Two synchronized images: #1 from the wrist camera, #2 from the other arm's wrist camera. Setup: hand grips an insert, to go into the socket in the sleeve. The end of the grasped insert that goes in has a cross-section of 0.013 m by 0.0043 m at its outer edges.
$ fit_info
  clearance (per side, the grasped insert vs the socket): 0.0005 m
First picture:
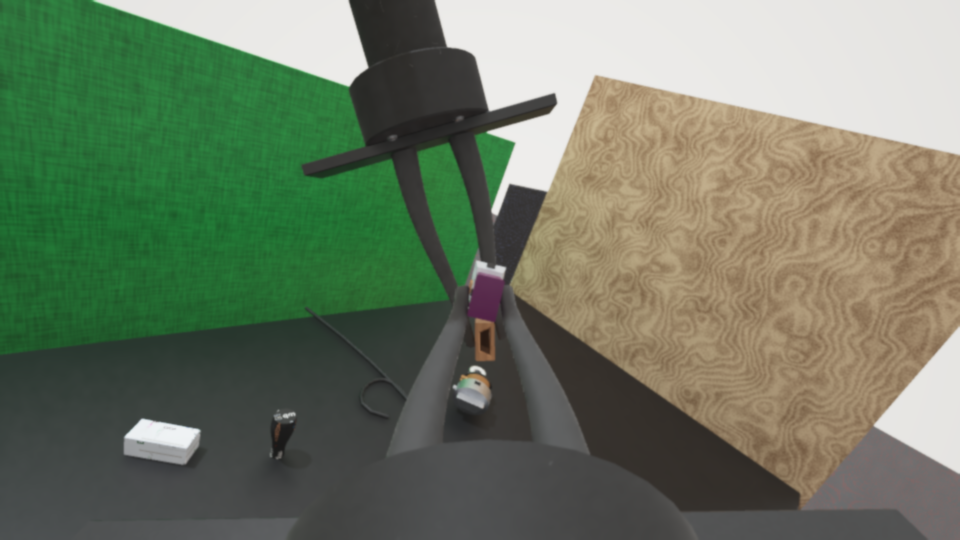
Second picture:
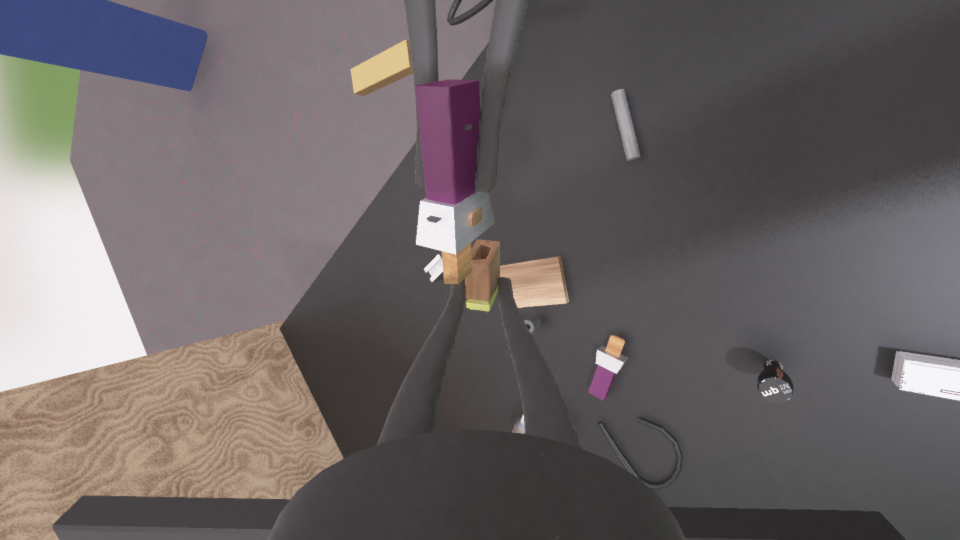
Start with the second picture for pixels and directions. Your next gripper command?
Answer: Roll the insert 14.6° counterclockwise, as seen from its back end. Move the insert 8.8 mm right and 28.2 mm away from the camera. Then slide it straight in.
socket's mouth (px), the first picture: x=484, y=341
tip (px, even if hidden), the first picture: x=484, y=287
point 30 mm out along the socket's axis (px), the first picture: x=485, y=354
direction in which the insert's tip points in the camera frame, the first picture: [0.00, -0.03, 1.00]
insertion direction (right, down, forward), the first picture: [0.01, -0.02, 1.00]
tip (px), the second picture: x=460, y=276
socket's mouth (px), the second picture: x=482, y=251
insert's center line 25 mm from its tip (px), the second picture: x=455, y=208
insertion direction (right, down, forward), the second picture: [0.02, 0.85, 0.52]
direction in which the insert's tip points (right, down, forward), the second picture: [0.03, 0.86, 0.51]
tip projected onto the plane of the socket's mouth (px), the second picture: x=460, y=290
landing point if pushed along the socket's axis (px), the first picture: x=484, y=286
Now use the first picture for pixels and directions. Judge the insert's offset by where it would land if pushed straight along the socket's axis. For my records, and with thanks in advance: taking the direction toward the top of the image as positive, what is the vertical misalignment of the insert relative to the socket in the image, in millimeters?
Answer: +29.6 mm
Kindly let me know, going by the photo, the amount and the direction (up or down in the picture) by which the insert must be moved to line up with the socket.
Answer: Down, 29.6 mm
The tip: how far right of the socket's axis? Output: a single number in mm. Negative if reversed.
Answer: -0.2
